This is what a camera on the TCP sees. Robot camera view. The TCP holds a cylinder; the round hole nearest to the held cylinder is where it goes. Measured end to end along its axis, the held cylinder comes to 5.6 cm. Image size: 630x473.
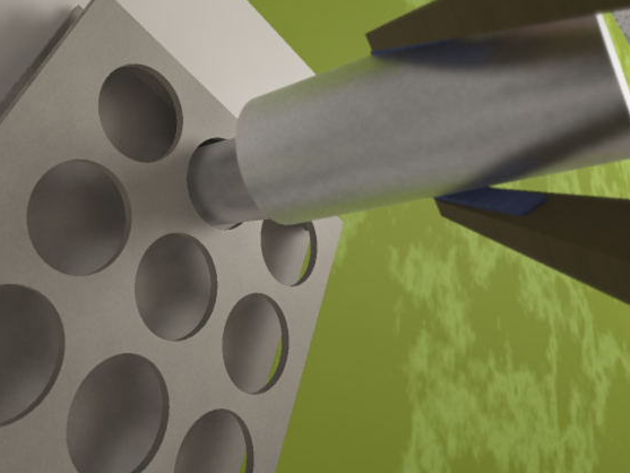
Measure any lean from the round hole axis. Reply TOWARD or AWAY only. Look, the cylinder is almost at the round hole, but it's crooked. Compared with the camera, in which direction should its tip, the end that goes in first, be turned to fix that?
AWAY
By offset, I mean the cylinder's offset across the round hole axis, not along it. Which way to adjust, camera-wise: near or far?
Near.
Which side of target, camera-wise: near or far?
Far.
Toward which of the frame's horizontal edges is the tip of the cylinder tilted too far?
Toward the bottom edge
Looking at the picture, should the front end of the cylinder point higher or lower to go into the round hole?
higher
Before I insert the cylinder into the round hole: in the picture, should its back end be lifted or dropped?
Dropped
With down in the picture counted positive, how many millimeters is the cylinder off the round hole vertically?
-3.7 mm
